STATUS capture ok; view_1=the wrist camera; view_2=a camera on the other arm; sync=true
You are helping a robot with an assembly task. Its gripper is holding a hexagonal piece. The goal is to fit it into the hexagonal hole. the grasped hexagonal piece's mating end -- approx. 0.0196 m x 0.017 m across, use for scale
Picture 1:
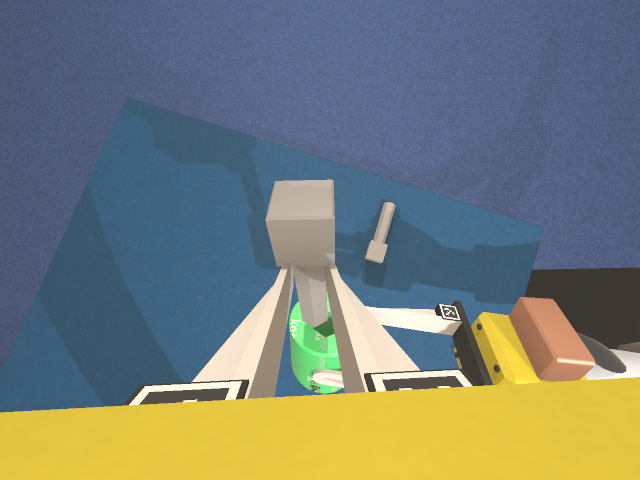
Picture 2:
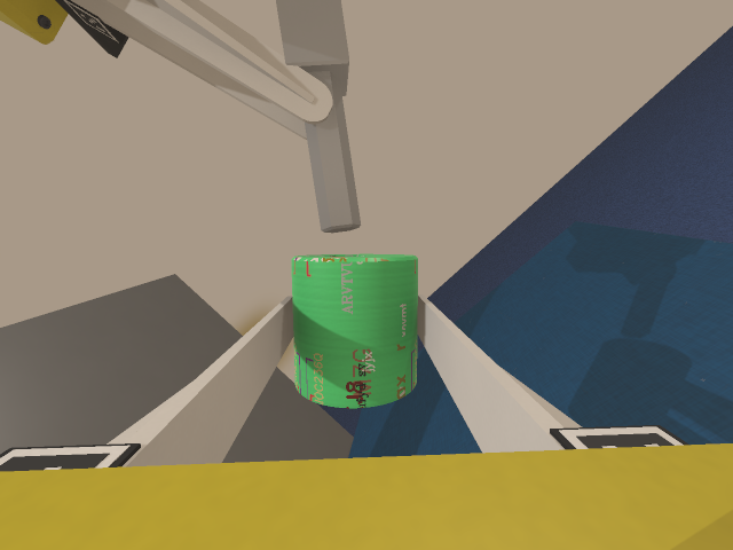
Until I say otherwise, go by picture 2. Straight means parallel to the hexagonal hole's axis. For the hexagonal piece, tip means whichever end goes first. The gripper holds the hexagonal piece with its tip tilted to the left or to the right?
The tip is tilted to the right.
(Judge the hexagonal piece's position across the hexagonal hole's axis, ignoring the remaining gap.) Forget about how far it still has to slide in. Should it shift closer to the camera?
Yes
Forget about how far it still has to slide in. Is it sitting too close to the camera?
No
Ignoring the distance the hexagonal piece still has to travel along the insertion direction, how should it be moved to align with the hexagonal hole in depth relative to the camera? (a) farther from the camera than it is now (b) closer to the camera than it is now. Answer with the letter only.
b
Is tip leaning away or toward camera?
toward
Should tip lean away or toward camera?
away
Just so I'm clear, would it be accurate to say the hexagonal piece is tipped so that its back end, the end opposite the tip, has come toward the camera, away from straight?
No
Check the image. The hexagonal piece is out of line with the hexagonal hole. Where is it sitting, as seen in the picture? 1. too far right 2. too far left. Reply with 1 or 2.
2
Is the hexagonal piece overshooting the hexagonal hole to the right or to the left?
left
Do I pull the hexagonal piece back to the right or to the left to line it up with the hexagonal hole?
right
